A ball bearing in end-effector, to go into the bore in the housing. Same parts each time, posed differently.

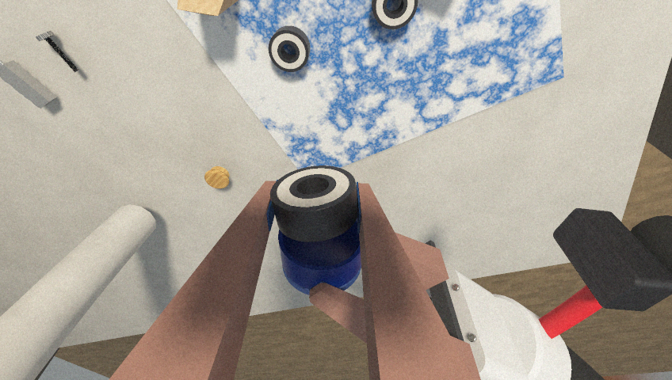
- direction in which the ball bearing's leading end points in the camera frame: [0.10, 0.85, 0.52]

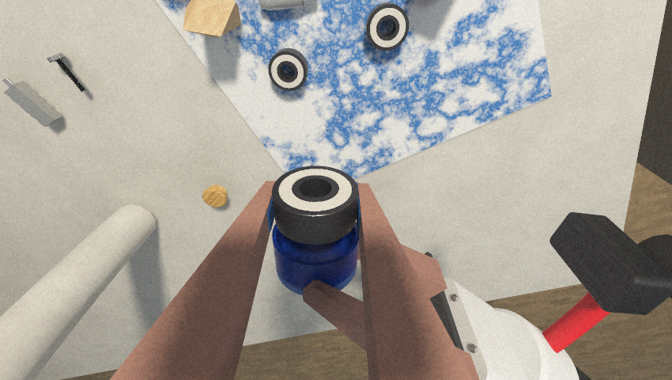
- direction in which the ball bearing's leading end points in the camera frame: [-0.03, 0.82, 0.57]

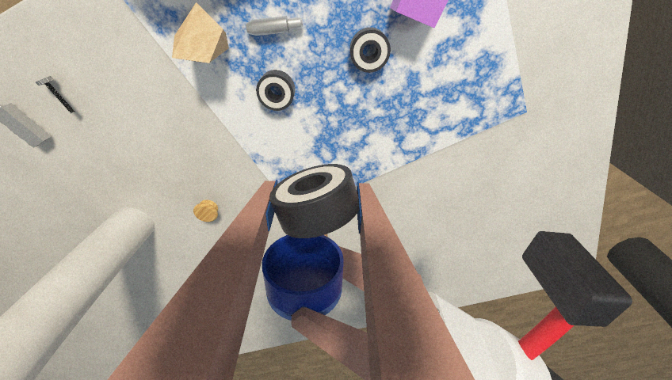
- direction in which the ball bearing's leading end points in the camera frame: [0.27, 0.87, 0.42]

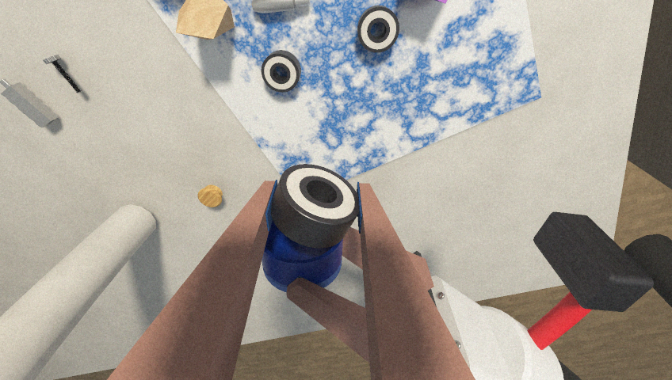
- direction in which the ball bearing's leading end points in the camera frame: [-0.38, 0.72, 0.57]

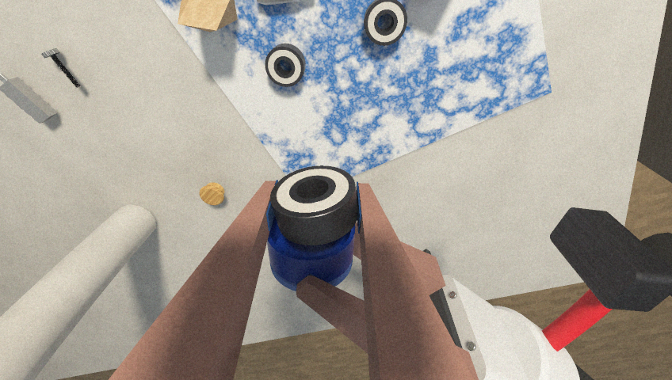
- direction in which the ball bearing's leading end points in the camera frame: [0.12, 0.81, 0.58]

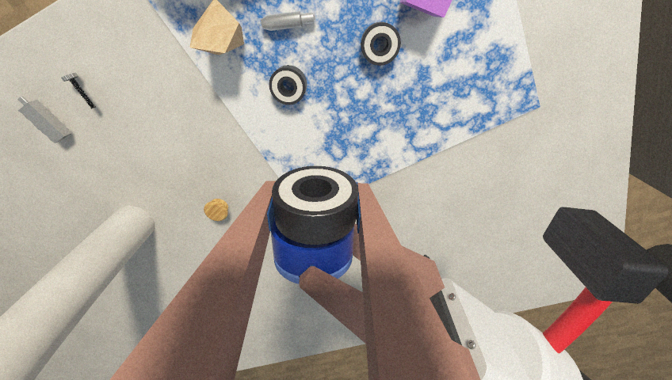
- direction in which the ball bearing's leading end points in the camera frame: [-0.03, 0.82, 0.57]

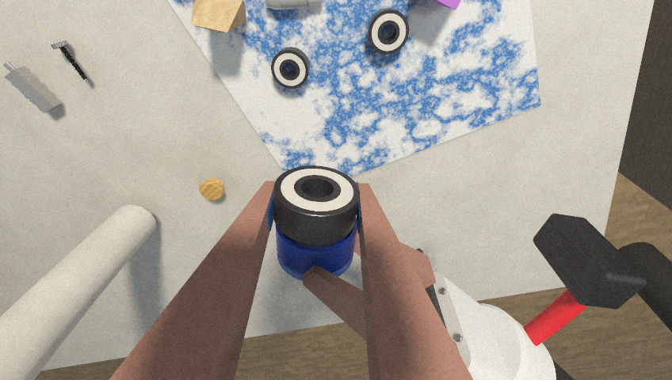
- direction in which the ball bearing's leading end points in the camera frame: [-0.12, 0.82, 0.56]

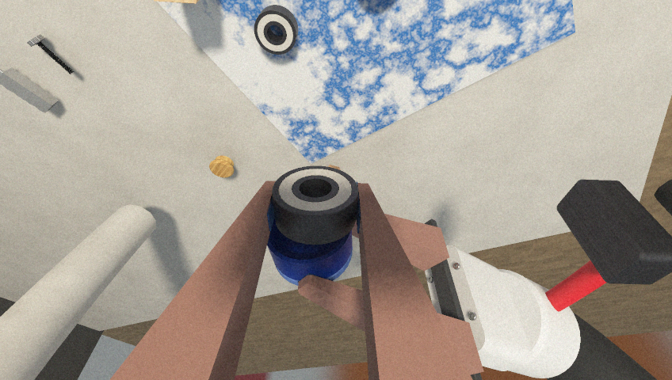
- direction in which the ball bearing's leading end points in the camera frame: [-0.03, 0.82, 0.57]
